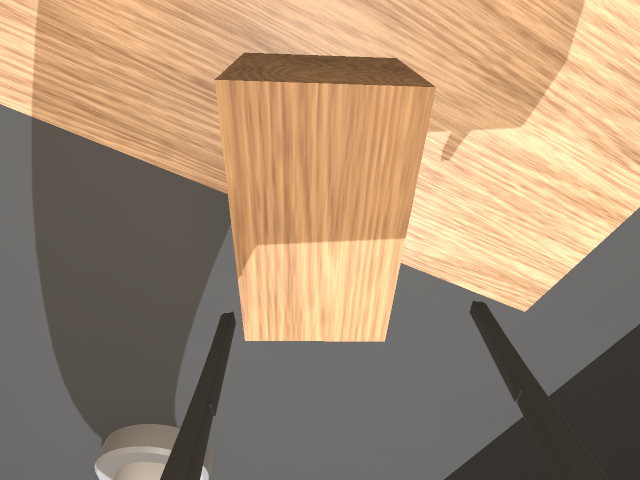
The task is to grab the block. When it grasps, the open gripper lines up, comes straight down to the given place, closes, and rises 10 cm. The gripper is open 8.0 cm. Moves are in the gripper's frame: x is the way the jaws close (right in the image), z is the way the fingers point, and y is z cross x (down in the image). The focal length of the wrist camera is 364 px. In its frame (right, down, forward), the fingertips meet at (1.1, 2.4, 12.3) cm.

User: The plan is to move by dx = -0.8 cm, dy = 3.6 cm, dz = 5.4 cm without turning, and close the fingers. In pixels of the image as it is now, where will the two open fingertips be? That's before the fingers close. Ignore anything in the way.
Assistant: (248, 289) and (402, 282)

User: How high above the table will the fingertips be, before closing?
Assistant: 1.8 cm

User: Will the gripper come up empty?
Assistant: Yes.
